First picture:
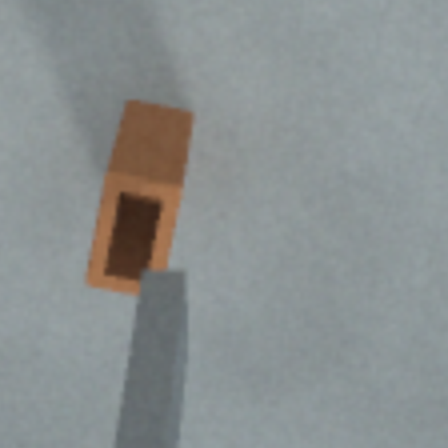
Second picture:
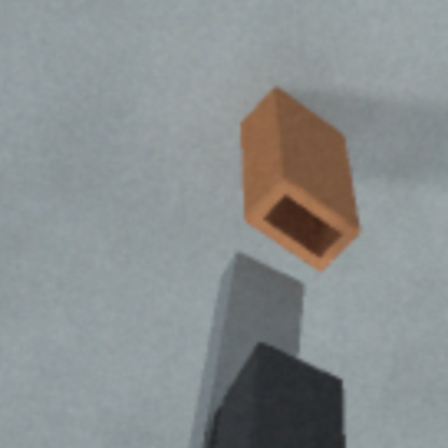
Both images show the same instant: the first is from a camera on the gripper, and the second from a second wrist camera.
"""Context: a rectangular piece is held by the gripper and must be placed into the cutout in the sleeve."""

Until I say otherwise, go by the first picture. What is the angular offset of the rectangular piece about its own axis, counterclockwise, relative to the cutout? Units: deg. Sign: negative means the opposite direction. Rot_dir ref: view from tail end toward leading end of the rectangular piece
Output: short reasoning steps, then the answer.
Across its leading end, its midline runs from (150, 306) to (181, 306)
Matched to the cutout, that would run from (150, 304) to (181, 309)
So it's rolled about 12° counterclockwise
Answer: 12
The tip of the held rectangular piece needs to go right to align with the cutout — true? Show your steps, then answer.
Leading end at (166, 306), cutout at (133, 237)
Gap along the axis ≈ 10.1 mm
Pushed straight in, it lands at (171, 272)
Its miss has a component of 44.1 px right
Scale that way ≈ 8.48 px/mm
Offset = 44.1 / 8.48 = 5.2 mm
Answer: no
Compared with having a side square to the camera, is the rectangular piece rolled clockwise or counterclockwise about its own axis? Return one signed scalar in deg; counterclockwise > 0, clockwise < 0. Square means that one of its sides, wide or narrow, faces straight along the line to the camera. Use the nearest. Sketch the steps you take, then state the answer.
Across its leading end, its midline runs from (150, 306) to (181, 306)
Square to the camera, that would run from (150, 305) to (181, 308)
So it's rolled about 8° counterclockwise
Answer: 8
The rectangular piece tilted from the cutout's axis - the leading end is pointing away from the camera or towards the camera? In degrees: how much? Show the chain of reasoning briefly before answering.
If it were straight, the rectangular piece would be seen about 24° from end-on
It's seen about 31° from end-on
Its tail end leans 31 - 24 = 7° away from the camera, so its leading end points towards the camera
Answer: 7° towards
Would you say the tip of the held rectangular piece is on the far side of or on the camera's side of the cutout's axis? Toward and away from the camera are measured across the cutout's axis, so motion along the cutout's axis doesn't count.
far side
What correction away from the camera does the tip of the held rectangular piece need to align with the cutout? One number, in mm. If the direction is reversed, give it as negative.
-3.5
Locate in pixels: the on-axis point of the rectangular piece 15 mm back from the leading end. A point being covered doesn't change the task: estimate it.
(156, 379)
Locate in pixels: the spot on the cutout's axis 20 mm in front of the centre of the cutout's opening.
(118, 305)
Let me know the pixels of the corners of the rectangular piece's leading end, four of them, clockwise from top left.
(149, 271), (180, 271), (182, 341), (152, 341)
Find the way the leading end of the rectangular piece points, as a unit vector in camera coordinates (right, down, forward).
[0.00, -0.43, 0.90]
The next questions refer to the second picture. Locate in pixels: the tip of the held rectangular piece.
(263, 278)
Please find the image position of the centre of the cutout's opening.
(303, 226)
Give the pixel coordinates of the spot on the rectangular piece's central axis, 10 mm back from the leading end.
(257, 316)
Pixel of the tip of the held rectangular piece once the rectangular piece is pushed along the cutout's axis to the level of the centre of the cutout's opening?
(260, 238)
